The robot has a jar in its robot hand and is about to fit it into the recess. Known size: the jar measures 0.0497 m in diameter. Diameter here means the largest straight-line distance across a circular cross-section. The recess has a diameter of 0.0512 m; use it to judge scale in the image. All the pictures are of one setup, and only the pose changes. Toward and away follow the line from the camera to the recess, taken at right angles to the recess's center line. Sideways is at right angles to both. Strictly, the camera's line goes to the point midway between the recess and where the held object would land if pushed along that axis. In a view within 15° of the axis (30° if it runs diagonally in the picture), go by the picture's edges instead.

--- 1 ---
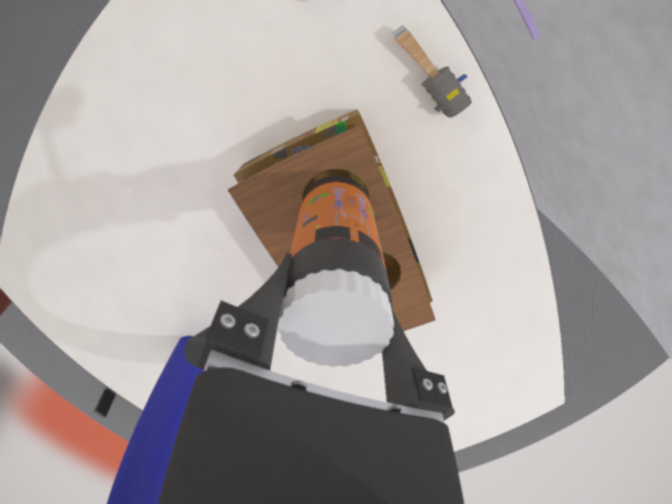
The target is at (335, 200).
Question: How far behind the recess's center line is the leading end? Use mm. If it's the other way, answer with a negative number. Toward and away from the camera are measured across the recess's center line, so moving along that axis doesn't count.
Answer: 0
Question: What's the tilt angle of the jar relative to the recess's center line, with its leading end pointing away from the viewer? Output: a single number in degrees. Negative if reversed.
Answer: 0
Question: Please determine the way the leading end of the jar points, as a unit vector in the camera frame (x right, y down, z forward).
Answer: [0.00, -0.55, 0.84]

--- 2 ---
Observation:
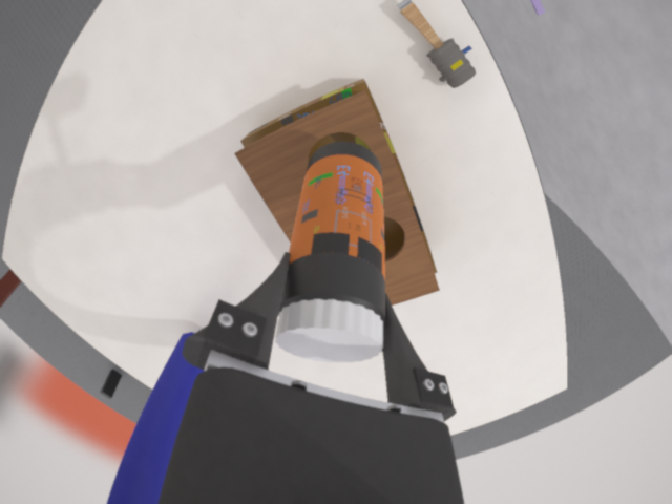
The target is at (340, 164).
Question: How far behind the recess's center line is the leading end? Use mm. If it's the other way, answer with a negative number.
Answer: -7
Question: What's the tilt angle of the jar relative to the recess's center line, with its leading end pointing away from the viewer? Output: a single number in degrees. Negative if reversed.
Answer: -17
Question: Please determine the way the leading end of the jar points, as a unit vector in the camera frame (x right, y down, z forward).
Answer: [0.08, -0.80, 0.59]

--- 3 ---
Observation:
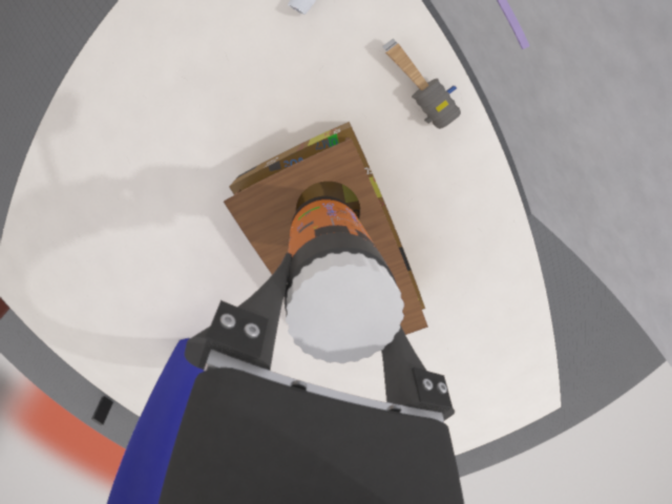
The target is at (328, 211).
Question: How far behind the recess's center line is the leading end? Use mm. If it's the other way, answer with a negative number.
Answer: 6
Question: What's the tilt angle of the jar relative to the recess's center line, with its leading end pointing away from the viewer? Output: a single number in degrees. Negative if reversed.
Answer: 10
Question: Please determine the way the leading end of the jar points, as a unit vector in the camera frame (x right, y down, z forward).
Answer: [-0.11, -0.37, 0.92]

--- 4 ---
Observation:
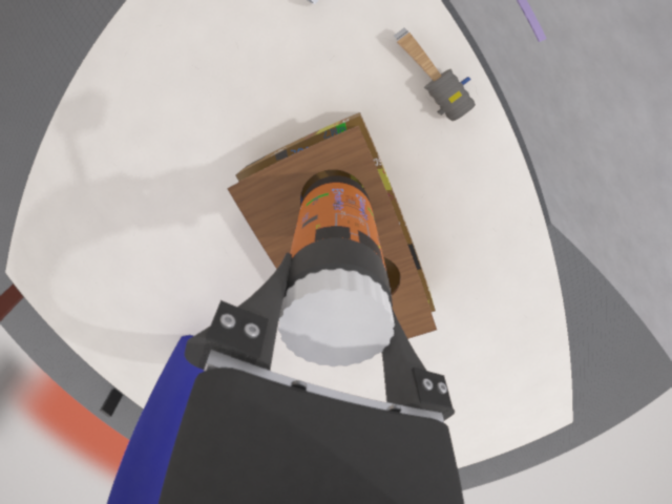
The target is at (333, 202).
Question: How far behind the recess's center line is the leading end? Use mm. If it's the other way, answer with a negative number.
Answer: 0
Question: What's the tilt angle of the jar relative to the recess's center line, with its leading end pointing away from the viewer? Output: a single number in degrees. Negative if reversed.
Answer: -1
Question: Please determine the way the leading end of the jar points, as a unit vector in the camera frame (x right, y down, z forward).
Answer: [0.00, -0.54, 0.84]

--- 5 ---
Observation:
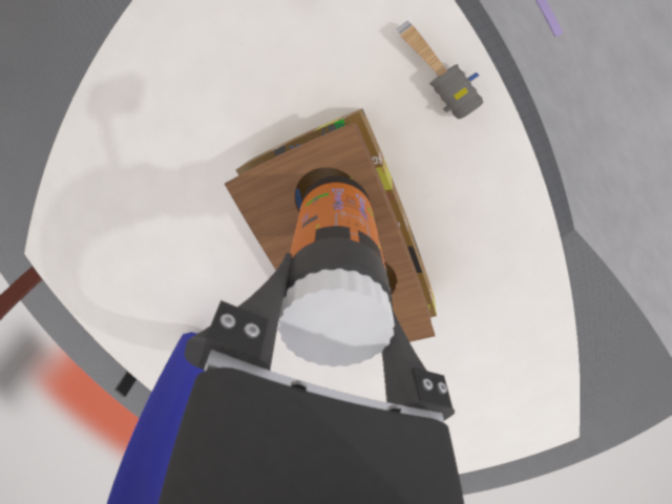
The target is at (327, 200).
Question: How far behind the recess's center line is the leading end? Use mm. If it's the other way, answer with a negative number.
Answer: 0
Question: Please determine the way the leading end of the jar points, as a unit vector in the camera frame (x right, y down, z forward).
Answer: [0.00, -0.54, 0.84]

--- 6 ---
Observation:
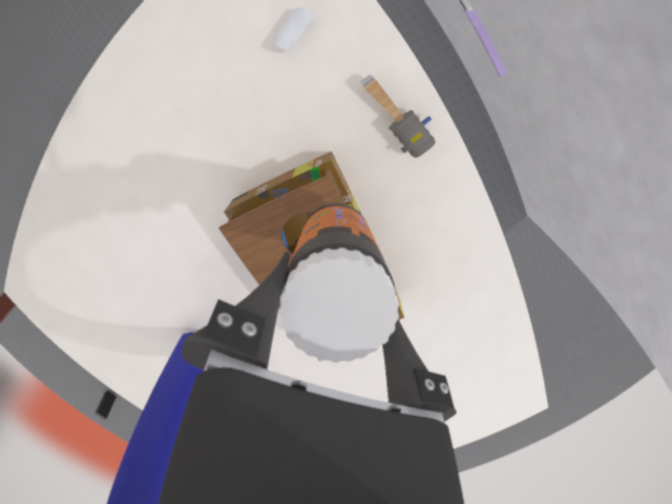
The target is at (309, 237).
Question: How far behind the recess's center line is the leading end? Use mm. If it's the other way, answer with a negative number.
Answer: -24
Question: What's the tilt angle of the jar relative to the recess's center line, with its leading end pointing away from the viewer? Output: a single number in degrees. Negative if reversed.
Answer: 15
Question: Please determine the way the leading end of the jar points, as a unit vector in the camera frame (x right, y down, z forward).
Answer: [-0.01, -0.31, 0.95]

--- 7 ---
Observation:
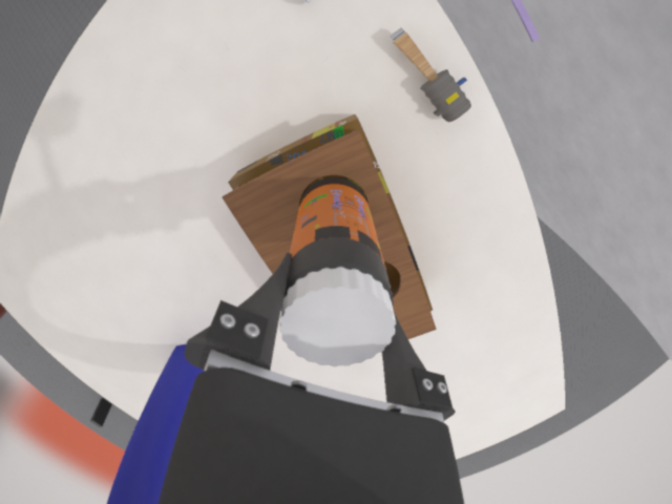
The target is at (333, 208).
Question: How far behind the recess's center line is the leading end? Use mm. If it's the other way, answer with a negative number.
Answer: 0
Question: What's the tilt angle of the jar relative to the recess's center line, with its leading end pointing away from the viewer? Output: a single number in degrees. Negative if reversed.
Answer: 0
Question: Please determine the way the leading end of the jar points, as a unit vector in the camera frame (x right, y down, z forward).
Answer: [-0.02, -0.53, 0.85]

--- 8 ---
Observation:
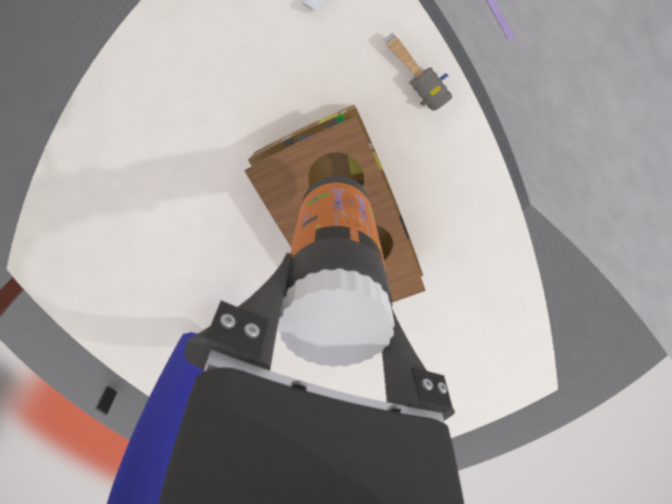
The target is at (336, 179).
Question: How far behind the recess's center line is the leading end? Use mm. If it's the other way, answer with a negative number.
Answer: 0
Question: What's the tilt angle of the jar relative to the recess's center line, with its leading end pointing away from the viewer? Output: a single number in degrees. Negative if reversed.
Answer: 0
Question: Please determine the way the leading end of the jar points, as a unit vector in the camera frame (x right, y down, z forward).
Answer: [0.00, -0.54, 0.84]
